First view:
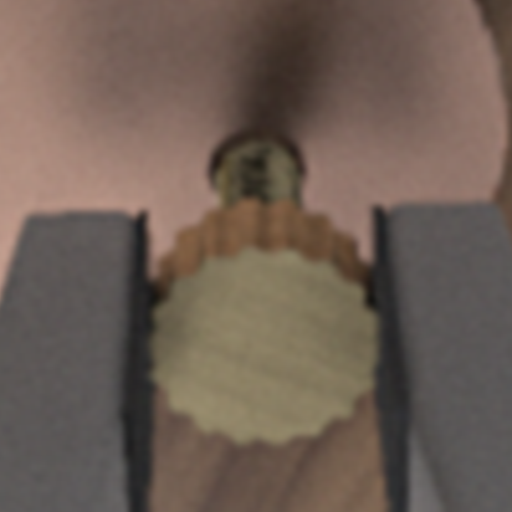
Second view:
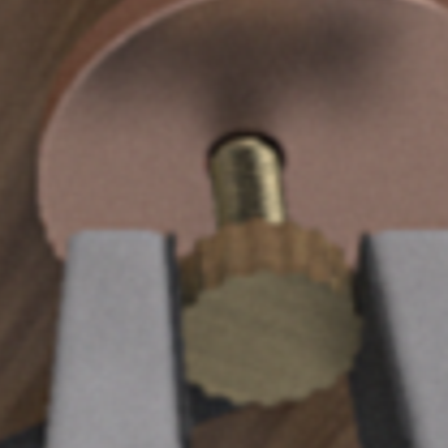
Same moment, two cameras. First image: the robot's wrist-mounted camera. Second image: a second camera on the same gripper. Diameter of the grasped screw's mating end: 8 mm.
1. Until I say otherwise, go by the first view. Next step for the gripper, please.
It's lined up and straight, so slide it straight in.
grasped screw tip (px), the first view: (259, 178)
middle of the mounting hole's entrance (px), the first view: (257, 170)
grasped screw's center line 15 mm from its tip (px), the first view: (262, 265)
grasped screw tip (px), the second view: (244, 166)
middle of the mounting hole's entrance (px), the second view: (244, 161)
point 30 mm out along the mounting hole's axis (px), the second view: (271, 352)
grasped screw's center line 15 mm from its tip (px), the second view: (256, 256)
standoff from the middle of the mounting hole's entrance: 1.1 mm
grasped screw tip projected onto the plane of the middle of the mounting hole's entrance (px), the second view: (243, 160)
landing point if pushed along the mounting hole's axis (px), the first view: (259, 172)
